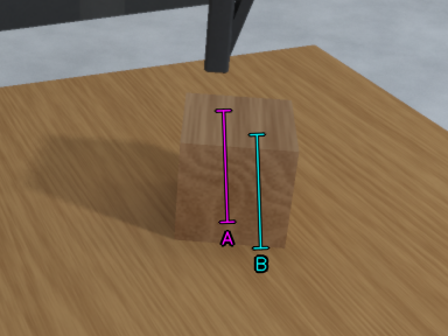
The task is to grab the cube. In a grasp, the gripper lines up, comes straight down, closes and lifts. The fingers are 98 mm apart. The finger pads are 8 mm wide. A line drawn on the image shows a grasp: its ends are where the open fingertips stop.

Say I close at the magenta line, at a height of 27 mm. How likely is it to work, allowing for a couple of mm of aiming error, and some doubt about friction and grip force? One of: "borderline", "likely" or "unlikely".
likely
